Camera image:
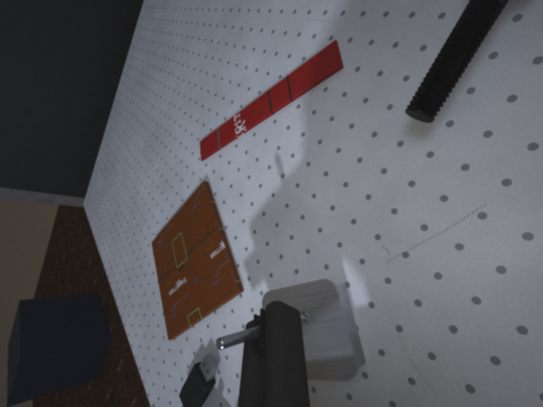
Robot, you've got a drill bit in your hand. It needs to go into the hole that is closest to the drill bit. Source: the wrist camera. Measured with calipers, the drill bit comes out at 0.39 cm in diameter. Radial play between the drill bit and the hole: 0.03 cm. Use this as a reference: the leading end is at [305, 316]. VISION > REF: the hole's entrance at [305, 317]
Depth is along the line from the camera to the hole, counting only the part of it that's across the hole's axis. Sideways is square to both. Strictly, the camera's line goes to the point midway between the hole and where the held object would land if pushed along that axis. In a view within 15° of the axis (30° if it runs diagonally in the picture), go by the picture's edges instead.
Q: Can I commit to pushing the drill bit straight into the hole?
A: Yes. It's lined up and straight, so guide it straight in.
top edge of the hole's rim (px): [304, 312]
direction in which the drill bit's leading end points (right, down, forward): [0.66, 0.12, 0.74]
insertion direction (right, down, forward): [0.66, 0.12, 0.74]
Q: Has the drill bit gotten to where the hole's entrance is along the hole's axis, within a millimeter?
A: yes
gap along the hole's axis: 0.2 mm
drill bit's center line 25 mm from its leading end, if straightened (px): [270, 327]
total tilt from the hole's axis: 0°
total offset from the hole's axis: 0.2 mm
